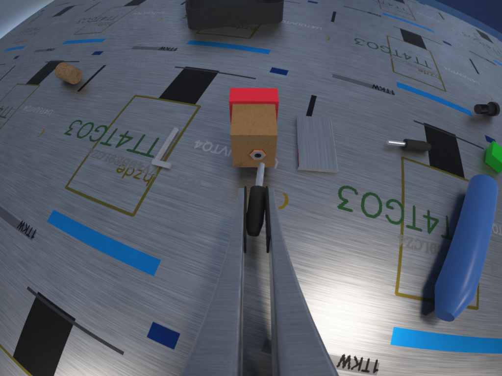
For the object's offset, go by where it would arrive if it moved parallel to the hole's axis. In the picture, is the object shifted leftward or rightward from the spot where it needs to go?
It's shifted rightward.

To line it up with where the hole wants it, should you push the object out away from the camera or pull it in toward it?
Push out

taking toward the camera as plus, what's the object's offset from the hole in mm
+2.9 mm

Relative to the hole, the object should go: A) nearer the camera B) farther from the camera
B

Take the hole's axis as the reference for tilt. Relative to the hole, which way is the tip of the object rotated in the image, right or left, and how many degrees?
Right, 6 degrees
